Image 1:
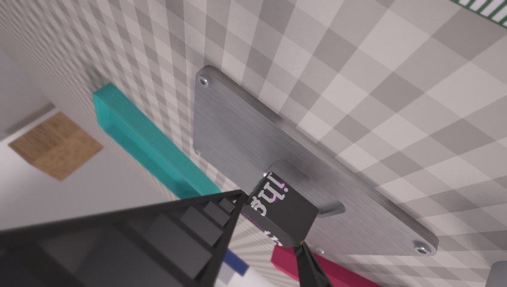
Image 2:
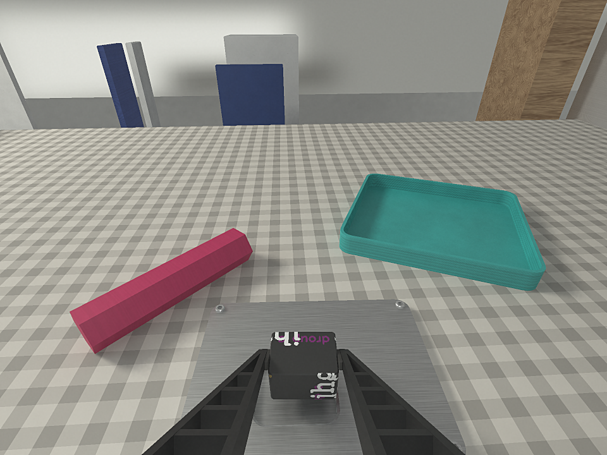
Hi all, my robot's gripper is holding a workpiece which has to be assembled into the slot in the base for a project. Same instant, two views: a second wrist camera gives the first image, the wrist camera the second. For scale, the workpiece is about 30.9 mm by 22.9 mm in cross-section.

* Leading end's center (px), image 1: (286,195)
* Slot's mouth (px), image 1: (300,190)
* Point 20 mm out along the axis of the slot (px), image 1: (280,222)
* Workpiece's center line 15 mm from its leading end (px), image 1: (272,218)
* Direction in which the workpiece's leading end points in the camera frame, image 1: [0.56, -0.67, 0.49]
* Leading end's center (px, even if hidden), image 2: (303,376)
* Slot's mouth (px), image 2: (295,390)
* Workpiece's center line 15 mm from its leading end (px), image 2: (303,358)
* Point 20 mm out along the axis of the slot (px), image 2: (295,365)
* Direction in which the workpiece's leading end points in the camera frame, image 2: [0.00, 0.83, 0.55]
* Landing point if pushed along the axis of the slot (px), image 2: (303,383)
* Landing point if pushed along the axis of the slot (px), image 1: (291,187)
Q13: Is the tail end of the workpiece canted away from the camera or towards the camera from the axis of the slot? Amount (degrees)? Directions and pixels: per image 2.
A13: 1° towards
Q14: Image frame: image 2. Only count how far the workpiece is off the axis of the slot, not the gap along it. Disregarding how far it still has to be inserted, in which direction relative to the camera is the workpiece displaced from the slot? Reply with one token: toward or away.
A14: away
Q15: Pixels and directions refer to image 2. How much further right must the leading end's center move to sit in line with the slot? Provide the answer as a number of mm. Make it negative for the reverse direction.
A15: -4
